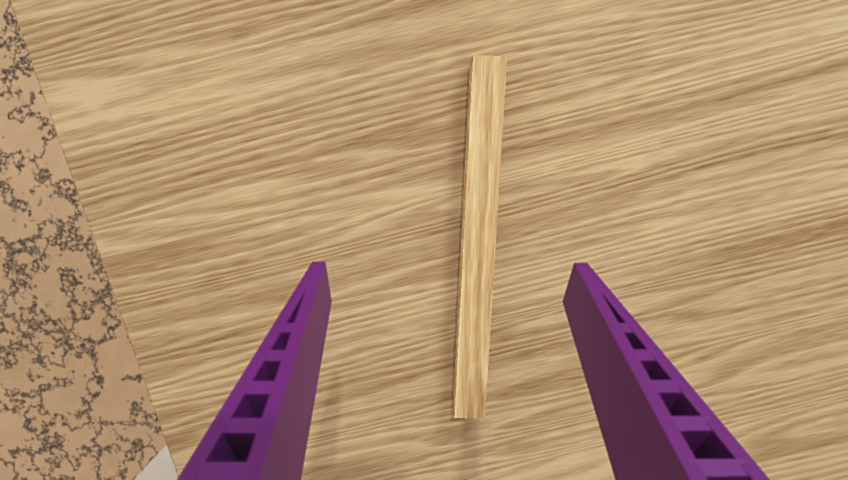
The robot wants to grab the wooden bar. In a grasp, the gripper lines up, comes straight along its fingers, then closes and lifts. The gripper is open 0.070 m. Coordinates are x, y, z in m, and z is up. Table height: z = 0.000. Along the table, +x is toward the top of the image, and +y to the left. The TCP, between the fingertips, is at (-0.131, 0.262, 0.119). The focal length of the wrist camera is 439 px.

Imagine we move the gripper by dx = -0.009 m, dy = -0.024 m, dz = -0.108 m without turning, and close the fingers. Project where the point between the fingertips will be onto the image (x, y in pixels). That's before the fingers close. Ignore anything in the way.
(477, 251)

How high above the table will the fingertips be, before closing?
0.012 m

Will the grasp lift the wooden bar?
Yes
